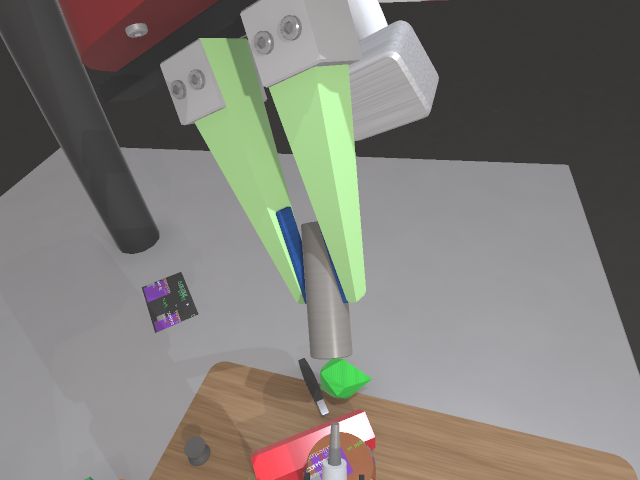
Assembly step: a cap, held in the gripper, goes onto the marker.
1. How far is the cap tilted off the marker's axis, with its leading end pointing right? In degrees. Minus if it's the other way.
6
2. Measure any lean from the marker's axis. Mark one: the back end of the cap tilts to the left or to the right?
left
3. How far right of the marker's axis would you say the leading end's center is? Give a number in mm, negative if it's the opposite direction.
-1
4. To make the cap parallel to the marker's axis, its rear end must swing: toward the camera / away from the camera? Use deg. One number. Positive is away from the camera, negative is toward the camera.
-4
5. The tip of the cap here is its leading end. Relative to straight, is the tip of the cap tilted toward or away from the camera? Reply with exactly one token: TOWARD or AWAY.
TOWARD
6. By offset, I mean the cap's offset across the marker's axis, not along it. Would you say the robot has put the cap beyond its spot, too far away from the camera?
Yes
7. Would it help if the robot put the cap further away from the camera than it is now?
No
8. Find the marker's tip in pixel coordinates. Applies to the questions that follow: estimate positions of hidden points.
x=335, y=423
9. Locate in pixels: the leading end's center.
x=331, y=355
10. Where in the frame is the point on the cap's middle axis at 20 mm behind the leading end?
x=325, y=282
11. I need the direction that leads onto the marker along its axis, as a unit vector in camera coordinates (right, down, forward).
[-0.02, 1.00, -0.01]
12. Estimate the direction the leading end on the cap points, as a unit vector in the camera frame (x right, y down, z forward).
[0.08, 0.99, -0.09]
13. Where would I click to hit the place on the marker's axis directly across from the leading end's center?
x=336, y=356
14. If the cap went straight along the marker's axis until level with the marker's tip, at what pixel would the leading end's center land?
x=330, y=421
